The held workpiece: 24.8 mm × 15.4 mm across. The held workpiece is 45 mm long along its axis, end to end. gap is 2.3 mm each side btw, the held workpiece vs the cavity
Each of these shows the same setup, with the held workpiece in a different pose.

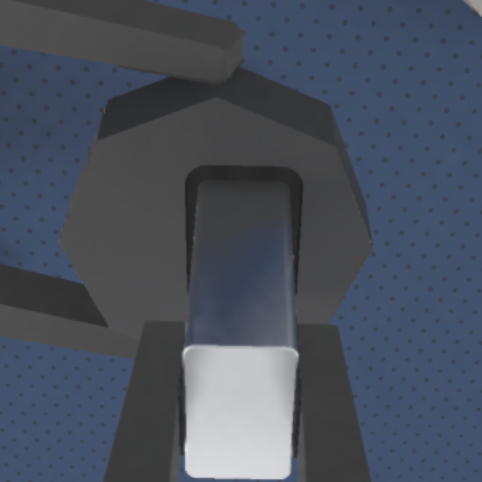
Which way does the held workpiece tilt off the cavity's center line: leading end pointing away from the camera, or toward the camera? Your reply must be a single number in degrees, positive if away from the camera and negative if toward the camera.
0

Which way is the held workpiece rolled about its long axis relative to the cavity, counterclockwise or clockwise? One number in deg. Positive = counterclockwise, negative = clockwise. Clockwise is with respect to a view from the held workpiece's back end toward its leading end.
0

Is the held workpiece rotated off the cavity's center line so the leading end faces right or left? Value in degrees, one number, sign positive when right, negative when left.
0

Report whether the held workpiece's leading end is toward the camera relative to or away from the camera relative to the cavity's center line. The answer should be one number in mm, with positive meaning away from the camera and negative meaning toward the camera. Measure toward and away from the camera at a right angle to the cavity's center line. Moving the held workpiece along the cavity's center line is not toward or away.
0.0
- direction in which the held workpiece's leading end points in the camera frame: [0.01, -0.62, 0.78]
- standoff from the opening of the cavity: 0.8 mm

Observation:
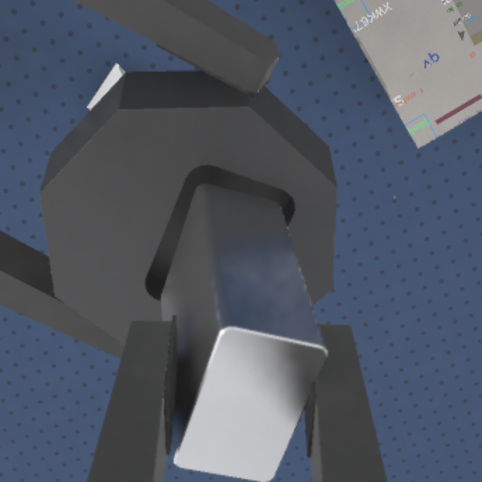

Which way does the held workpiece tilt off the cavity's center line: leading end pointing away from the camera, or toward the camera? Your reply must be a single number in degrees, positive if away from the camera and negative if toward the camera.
3

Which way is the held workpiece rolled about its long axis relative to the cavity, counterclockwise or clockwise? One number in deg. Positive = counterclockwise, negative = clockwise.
3

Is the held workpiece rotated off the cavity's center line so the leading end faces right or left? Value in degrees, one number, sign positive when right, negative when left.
-5

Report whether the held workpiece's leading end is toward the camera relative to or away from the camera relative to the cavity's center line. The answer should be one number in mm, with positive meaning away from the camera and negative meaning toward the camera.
-0.5
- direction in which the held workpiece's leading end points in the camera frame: [-0.11, -0.56, 0.82]
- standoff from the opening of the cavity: 3.3 mm

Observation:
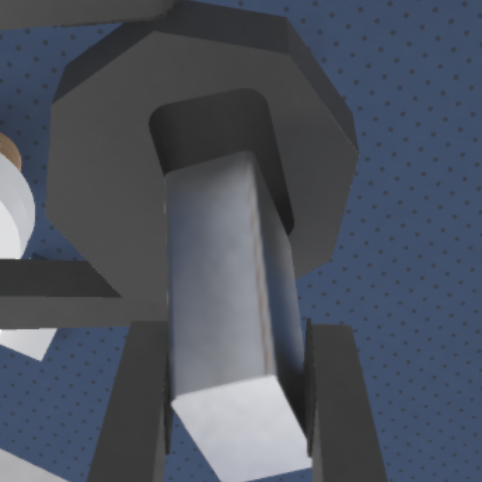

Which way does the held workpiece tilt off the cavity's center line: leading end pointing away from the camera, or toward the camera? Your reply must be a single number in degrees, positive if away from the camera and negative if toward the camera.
-13

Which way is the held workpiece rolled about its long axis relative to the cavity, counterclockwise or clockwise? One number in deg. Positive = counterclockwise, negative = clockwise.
5

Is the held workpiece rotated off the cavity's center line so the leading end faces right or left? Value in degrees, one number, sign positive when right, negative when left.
-5

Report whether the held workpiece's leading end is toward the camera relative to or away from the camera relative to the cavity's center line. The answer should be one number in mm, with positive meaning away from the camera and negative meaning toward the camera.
5.1
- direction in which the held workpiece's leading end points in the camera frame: [-0.07, -0.79, 0.62]
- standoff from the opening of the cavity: 3.5 mm

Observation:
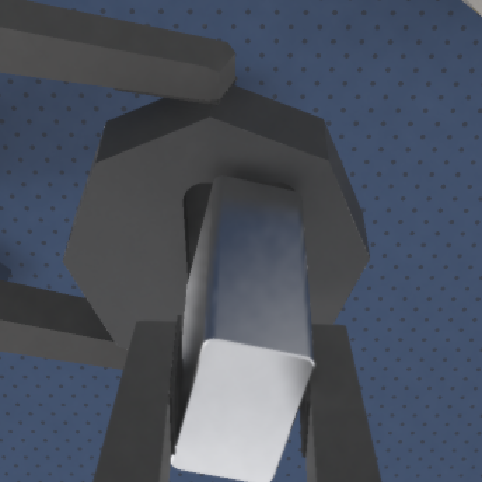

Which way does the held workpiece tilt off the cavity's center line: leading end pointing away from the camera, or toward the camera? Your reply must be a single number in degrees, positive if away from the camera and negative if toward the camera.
0

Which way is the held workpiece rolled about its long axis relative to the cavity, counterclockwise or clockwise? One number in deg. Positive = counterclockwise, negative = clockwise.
-15

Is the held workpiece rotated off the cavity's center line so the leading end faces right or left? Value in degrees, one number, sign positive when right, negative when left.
0

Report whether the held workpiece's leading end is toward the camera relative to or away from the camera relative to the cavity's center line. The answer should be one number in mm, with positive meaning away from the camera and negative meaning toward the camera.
-3.9
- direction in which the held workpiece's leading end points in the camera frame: [0.00, -0.62, 0.79]
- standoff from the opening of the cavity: 2.5 mm

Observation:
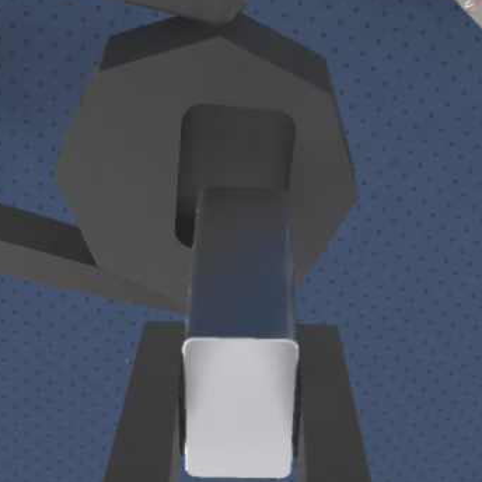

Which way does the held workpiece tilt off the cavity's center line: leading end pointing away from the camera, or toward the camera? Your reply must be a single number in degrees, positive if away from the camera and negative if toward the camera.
3

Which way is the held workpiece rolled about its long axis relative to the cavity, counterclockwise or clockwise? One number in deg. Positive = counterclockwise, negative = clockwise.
5

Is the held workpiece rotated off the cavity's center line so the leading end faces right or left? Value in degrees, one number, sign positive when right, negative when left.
0

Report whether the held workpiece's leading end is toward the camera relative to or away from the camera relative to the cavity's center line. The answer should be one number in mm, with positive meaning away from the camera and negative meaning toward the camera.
6.9
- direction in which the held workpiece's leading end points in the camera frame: [0.00, -0.58, 0.81]
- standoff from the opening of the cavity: 11.7 mm

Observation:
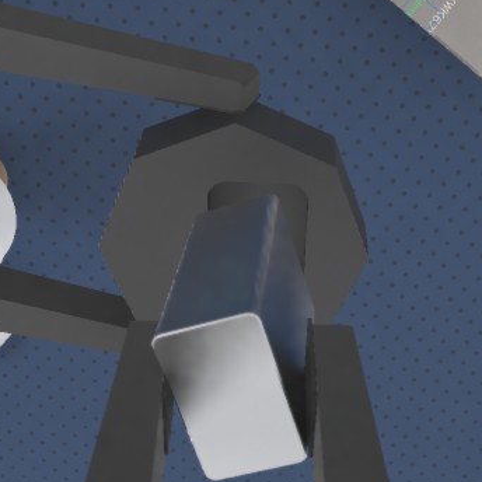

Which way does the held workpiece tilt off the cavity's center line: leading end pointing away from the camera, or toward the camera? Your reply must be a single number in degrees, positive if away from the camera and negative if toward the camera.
5

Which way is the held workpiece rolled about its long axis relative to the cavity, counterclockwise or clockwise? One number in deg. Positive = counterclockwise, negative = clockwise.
19

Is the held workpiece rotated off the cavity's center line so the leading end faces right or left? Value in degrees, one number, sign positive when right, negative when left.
3

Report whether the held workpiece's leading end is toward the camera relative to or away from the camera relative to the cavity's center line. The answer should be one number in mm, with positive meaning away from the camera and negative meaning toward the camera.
-9.9
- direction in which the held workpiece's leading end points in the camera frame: [0.08, -0.49, 0.87]
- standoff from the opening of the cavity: 25.0 mm

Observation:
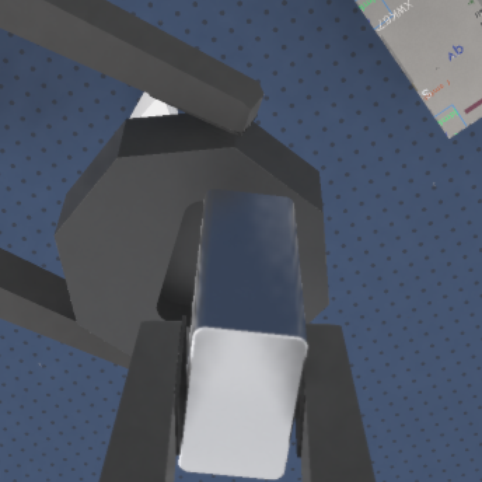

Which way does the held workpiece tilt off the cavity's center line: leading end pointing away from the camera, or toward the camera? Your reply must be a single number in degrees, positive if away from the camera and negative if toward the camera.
6

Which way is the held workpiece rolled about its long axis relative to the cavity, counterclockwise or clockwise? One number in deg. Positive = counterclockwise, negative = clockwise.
10

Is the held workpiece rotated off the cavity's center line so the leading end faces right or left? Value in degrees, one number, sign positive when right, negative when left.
0

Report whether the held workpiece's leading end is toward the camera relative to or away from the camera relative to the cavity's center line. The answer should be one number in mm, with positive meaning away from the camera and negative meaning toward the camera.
-12.9
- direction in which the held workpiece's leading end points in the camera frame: [0.00, -0.55, 0.84]
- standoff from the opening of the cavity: 13.8 mm

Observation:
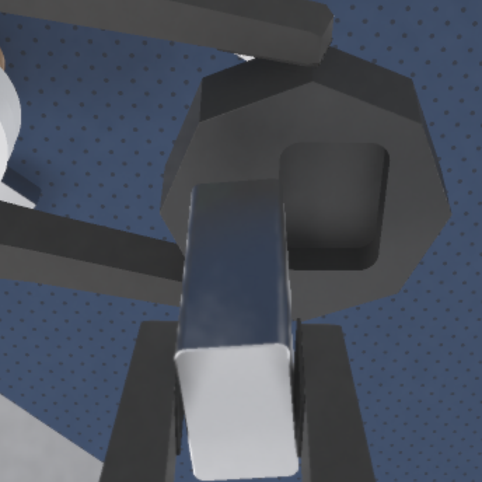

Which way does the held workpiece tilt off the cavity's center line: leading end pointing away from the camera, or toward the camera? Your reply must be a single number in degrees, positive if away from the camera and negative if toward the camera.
6

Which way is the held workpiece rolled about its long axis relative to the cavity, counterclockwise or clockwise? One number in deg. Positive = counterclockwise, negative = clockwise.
5

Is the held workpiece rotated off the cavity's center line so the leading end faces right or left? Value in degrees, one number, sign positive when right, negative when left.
0

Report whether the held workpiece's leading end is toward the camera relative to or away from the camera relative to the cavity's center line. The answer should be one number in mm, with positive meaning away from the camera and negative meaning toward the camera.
-5.0
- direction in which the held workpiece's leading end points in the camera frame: [0.01, -0.62, 0.78]
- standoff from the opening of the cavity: 15.6 mm
